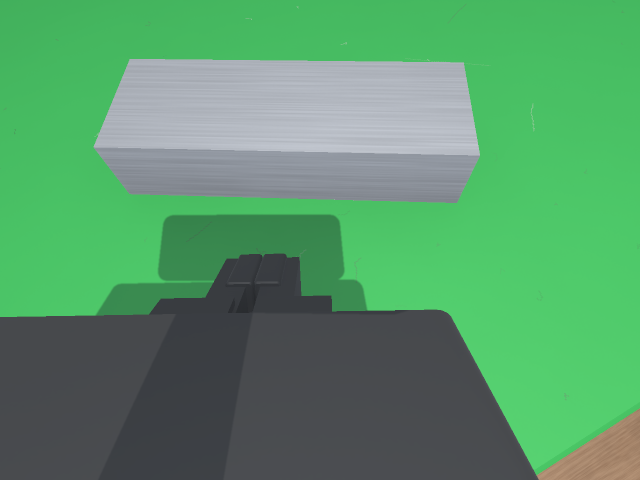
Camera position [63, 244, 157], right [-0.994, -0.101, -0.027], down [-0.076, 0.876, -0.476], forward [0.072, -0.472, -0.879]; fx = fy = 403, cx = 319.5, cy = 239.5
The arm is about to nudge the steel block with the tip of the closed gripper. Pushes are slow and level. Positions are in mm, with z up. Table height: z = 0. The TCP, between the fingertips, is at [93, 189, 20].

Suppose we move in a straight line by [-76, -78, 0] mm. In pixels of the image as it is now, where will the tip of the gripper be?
[462, 132]

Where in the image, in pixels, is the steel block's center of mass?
[291, 130]

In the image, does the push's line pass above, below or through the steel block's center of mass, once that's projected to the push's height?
Below it

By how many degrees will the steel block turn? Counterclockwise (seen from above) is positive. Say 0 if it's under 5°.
17
